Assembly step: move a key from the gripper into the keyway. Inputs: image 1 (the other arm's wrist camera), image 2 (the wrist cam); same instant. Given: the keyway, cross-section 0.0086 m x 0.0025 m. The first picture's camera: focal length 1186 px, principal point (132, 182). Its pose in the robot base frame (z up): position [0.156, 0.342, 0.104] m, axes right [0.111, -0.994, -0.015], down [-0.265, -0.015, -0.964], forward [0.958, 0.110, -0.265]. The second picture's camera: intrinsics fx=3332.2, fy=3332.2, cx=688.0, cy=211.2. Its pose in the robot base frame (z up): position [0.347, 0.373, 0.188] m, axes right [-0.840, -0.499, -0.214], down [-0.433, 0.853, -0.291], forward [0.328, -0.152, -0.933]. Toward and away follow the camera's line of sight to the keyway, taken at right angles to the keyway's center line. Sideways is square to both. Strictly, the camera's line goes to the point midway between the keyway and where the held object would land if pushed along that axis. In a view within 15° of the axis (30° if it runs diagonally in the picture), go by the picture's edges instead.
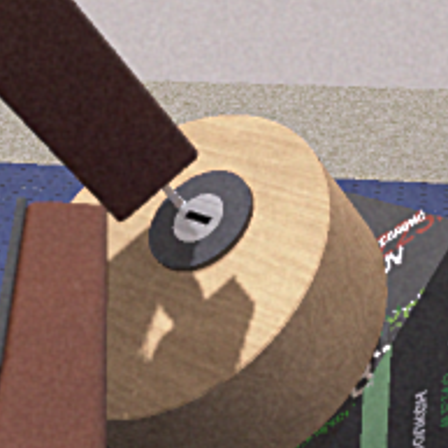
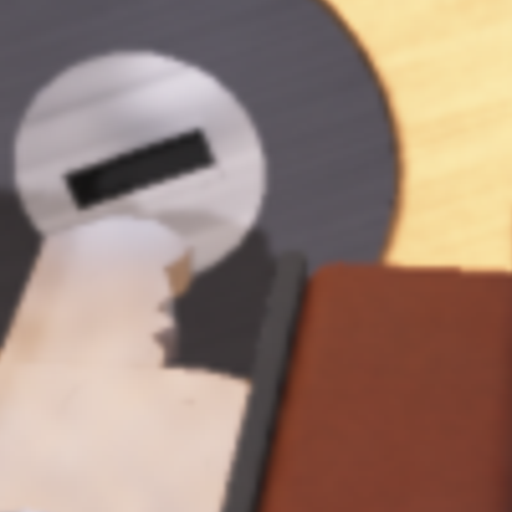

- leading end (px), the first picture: (181, 204)
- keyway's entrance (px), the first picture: (198, 217)
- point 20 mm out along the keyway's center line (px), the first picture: (156, 169)
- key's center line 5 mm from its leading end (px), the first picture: (170, 192)
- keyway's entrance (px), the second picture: (139, 169)
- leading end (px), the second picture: (130, 236)
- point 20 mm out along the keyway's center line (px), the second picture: (87, 319)
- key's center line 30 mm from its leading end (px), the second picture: (43, 497)
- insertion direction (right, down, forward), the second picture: [-0.02, -0.40, 0.92]
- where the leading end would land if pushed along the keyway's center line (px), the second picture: (147, 185)
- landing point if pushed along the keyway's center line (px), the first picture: (195, 221)
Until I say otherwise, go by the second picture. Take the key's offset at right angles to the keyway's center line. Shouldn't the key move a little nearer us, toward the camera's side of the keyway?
Yes
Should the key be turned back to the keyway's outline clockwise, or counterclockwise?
counterclockwise
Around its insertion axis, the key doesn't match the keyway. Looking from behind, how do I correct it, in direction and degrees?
Counter-clockwise by 23°
